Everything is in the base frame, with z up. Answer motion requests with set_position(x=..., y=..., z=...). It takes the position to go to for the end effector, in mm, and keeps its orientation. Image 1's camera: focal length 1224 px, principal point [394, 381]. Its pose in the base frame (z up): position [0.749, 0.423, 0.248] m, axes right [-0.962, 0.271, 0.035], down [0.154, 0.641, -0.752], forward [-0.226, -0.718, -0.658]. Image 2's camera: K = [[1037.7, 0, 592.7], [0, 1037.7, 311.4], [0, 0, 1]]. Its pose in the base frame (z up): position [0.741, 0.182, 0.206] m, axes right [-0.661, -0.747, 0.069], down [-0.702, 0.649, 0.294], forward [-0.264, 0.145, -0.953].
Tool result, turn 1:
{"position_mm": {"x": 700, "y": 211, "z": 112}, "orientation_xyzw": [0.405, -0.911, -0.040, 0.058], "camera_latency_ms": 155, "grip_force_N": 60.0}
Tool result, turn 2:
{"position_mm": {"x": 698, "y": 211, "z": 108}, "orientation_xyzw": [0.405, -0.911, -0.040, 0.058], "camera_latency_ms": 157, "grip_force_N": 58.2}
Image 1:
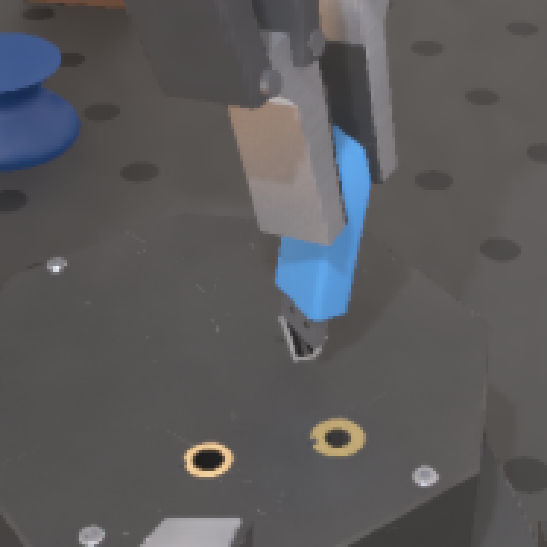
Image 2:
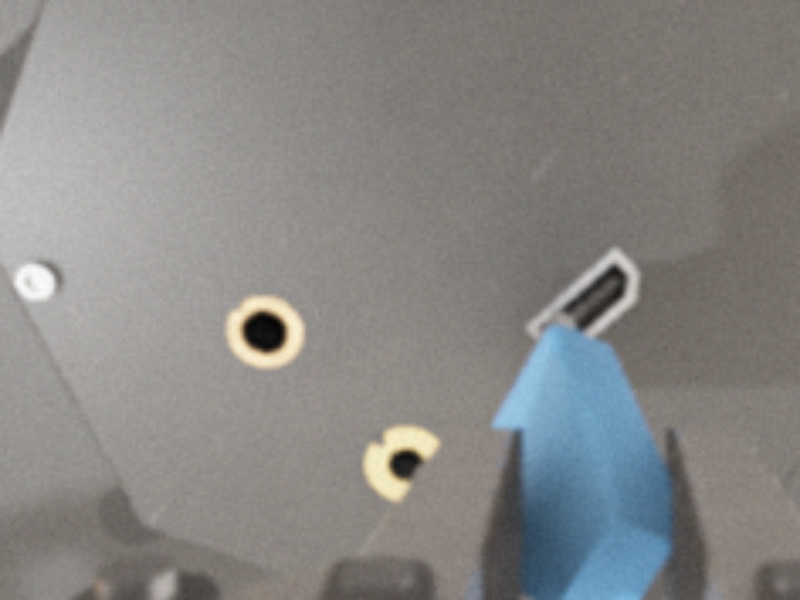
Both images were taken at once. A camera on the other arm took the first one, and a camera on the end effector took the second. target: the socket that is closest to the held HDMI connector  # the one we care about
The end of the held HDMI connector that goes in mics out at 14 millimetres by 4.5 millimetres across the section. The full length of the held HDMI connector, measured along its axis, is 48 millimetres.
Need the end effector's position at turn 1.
{"x": 700, "y": 211, "z": 112}

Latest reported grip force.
58.2 N

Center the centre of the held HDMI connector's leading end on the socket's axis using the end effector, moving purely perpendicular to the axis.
set_position(x=697, y=203, z=108)
